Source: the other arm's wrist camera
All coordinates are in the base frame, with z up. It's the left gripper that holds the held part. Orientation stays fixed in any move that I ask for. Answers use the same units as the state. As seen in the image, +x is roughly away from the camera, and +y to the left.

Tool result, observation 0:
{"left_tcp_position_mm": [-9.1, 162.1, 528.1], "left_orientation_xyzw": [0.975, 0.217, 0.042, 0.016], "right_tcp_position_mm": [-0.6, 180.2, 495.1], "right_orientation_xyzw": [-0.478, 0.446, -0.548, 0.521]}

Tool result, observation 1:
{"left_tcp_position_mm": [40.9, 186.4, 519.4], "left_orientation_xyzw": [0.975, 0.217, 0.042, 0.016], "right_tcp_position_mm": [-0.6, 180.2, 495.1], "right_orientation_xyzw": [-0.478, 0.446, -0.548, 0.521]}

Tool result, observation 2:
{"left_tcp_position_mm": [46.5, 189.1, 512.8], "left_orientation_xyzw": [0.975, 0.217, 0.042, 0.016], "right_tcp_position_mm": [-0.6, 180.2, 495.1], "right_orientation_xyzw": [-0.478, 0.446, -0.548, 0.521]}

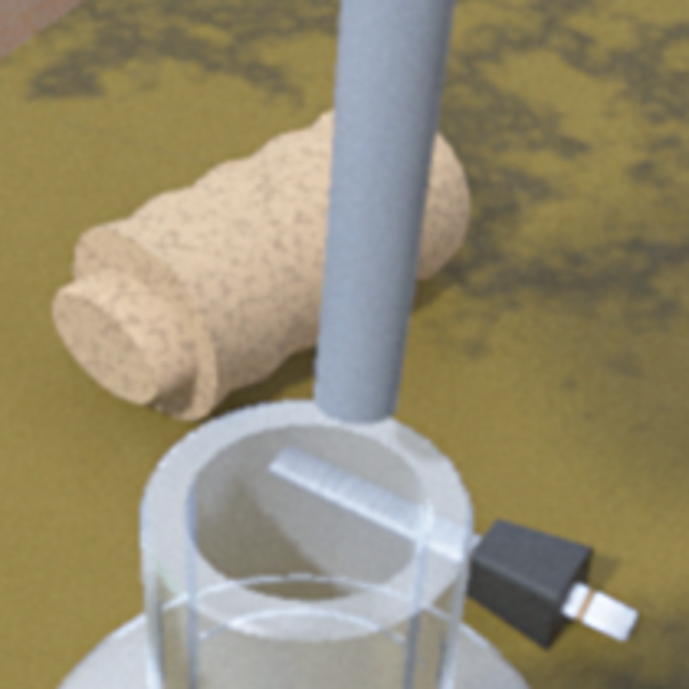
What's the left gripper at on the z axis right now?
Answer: 512.8 mm
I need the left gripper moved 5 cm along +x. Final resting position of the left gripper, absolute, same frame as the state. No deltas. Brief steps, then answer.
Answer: Now at [46.5, 189.1, 512.8]
Move by [50.0, 0.0, 0.0]
x: 46.5 + 50.0 = 96.5
y: 189.1 + 0.0 = 189.1
z: 512.8 + 0.0 = 512.8
=> [96.5, 189.1, 512.8]
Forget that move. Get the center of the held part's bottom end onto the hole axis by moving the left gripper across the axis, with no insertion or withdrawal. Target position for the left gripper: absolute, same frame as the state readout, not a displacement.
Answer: [45.8, 191.8, 512.8]
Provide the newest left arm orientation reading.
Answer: [0.975, 0.217, 0.042, 0.016]
